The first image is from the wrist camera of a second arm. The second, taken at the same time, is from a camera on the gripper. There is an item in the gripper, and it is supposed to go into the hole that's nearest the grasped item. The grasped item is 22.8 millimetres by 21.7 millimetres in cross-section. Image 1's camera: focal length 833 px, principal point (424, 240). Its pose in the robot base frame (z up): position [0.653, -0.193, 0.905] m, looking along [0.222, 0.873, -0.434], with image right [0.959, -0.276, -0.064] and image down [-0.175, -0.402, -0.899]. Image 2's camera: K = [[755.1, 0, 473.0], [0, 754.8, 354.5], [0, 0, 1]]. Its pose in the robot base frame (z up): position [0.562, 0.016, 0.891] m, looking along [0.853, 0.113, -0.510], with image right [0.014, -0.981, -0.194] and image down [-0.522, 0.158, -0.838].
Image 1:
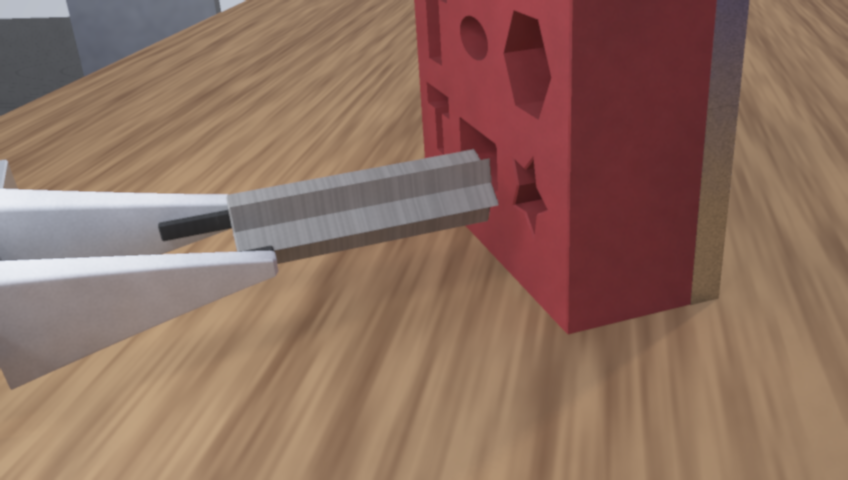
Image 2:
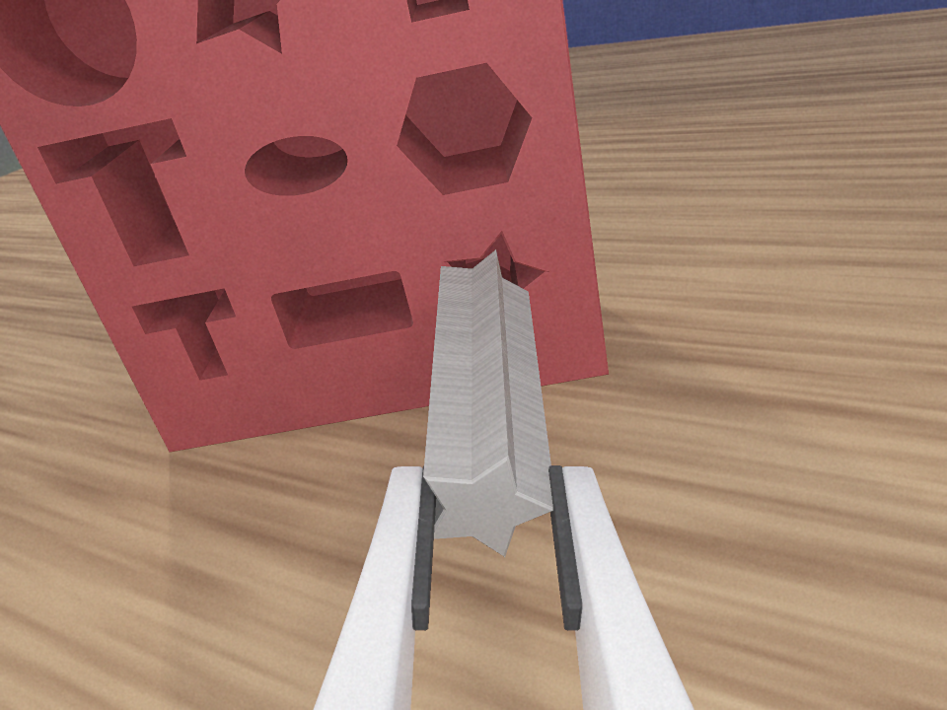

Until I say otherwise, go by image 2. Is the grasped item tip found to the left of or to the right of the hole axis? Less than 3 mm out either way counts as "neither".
Left
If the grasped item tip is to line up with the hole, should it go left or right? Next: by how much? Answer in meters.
0.004 m right
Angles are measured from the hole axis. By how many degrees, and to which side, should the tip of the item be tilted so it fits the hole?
2° to the left
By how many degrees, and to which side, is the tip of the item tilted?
2° to the right
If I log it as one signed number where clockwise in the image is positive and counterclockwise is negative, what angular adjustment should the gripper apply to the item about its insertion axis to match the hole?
-11°
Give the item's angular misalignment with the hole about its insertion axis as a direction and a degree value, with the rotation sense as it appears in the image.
clockwise 11 deg
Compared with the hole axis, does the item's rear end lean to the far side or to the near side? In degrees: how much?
1° to the far side
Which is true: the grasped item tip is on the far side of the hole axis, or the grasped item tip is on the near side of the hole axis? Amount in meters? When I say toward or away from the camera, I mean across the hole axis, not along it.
0.004 m to the near side
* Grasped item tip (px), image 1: (485, 184)
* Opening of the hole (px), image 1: (527, 194)
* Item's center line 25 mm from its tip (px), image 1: (408, 199)
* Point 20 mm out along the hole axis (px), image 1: (467, 205)
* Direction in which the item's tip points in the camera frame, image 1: [0.95, -0.20, 0.22]
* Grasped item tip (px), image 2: (480, 290)
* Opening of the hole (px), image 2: (494, 282)
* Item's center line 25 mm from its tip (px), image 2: (481, 343)
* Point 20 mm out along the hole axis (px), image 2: (498, 317)
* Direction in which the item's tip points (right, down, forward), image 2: [0.00, -0.54, 0.84]
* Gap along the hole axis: 0.013 m
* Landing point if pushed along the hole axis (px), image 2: (478, 269)
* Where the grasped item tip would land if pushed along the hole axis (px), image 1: (522, 177)
